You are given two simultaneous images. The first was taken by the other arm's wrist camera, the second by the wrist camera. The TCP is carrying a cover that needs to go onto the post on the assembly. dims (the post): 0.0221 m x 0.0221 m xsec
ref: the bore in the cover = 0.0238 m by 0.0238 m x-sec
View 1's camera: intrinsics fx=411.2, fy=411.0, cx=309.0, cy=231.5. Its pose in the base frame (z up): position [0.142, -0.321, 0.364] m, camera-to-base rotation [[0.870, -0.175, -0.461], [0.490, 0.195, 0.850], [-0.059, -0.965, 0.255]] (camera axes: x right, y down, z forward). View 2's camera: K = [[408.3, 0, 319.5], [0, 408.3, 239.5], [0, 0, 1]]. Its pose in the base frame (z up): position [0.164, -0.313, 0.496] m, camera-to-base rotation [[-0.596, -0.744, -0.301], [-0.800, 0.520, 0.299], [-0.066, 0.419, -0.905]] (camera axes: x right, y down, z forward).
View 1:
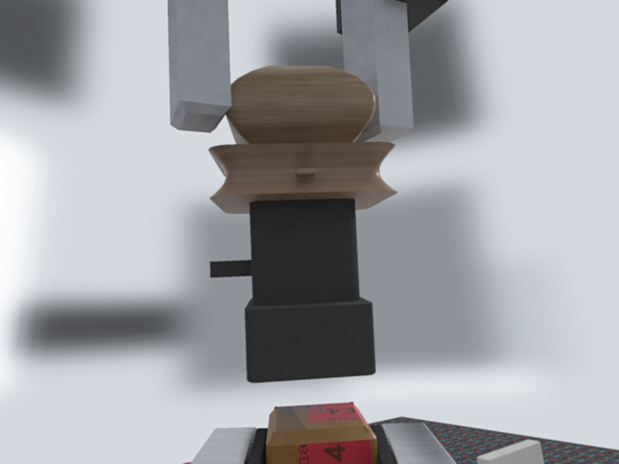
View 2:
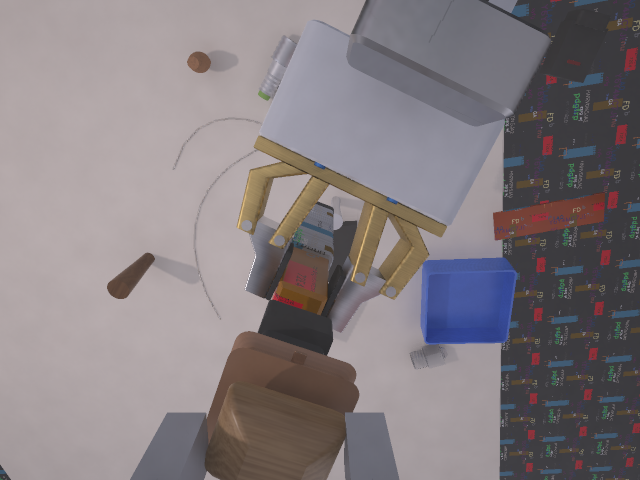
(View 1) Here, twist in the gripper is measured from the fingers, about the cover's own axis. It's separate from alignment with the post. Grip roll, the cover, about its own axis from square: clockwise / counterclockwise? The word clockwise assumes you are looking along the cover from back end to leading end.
Clockwise

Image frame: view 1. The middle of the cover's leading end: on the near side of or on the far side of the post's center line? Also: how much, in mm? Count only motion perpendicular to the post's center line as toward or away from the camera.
6.3 mm to the far side

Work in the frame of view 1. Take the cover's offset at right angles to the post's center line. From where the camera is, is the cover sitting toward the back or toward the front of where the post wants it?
back

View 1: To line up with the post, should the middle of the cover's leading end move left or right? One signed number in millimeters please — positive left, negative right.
-1.7

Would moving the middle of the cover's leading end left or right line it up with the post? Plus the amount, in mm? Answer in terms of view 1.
1.7 mm right

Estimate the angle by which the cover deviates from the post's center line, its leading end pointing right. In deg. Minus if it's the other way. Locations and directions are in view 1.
0

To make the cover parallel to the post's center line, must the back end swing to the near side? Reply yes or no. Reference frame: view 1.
No
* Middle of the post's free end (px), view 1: (317, 415)
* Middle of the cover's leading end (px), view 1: (307, 362)
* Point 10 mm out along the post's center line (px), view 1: (315, 368)
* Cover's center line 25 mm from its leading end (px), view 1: (303, 259)
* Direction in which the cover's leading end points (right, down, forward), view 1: [0.04, 1.00, -0.06]
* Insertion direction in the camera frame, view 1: [0.04, 0.99, -0.14]
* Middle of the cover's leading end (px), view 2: (290, 337)
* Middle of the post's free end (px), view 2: (295, 312)
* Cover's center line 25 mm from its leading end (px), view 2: (286, 370)
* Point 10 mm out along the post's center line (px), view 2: (293, 323)
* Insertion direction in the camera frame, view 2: [0.03, -0.31, 0.95]
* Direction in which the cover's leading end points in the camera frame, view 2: [0.00, -0.24, 0.97]
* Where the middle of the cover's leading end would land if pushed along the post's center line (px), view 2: (293, 325)
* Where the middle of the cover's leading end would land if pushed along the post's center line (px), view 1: (309, 407)
